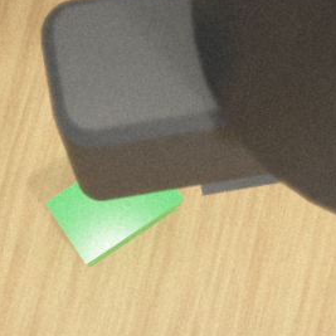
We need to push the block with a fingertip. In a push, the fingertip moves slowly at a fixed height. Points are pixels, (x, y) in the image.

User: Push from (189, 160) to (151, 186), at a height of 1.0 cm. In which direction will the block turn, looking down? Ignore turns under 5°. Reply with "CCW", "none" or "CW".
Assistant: none
